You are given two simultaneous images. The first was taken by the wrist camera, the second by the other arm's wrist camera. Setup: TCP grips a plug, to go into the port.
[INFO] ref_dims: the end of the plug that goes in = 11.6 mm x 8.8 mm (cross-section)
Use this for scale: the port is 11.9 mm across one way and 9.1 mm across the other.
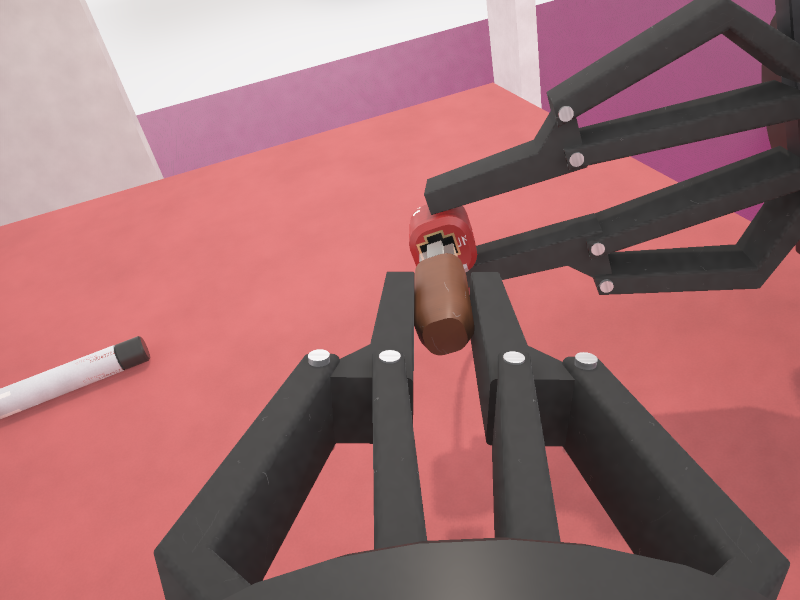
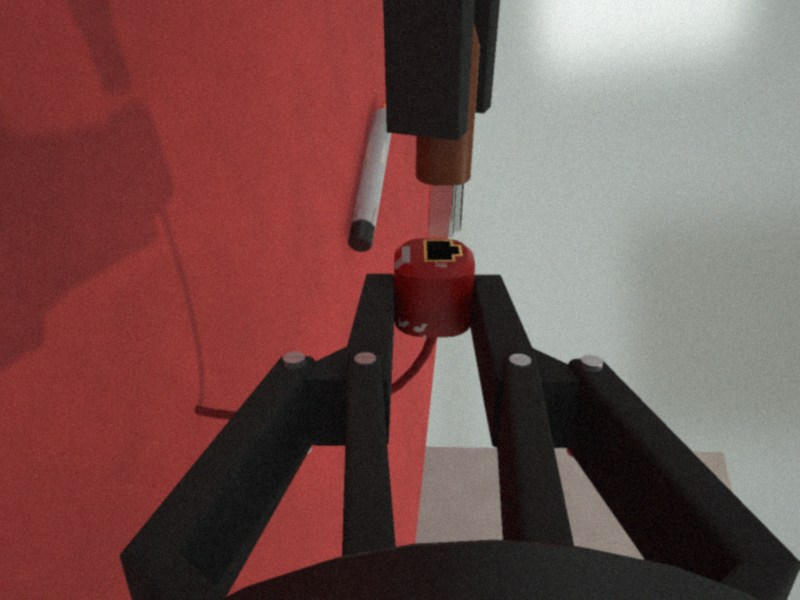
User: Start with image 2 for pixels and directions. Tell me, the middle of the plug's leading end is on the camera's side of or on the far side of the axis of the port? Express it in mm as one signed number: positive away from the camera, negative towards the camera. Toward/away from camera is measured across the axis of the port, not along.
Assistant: 0
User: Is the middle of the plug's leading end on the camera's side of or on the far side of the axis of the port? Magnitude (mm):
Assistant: 0 mm
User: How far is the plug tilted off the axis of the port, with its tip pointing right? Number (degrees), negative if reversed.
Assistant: 0
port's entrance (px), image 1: [438, 249]
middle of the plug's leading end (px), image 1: [439, 256]
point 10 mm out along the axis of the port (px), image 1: [439, 261]
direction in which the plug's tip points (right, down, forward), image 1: [0.03, -0.45, 0.89]
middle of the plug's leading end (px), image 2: [440, 227]
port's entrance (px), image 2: [438, 250]
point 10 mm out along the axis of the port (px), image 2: [440, 217]
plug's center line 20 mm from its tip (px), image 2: [443, 157]
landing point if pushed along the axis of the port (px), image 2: [439, 250]
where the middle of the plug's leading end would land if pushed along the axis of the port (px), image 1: [438, 249]
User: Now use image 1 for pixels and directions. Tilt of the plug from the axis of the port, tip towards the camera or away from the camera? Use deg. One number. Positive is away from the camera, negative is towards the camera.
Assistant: 0
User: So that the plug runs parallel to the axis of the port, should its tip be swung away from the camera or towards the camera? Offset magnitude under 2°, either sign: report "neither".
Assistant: neither
